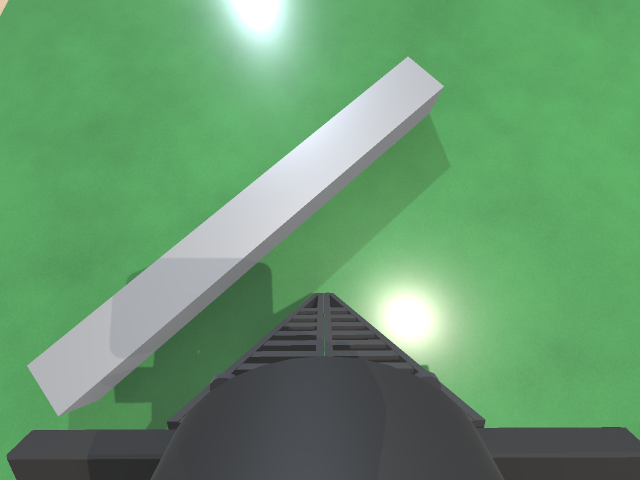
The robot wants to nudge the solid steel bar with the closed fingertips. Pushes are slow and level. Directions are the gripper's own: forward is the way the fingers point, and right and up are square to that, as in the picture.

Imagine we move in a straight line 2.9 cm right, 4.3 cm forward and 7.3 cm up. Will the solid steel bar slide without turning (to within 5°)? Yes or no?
No

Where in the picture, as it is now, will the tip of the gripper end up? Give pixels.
(380, 121)

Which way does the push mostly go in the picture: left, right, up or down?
up

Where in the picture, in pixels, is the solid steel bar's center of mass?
(262, 218)

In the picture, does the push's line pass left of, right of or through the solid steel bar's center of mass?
Right of it

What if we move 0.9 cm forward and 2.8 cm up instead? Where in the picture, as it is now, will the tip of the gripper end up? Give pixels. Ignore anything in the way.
(323, 229)
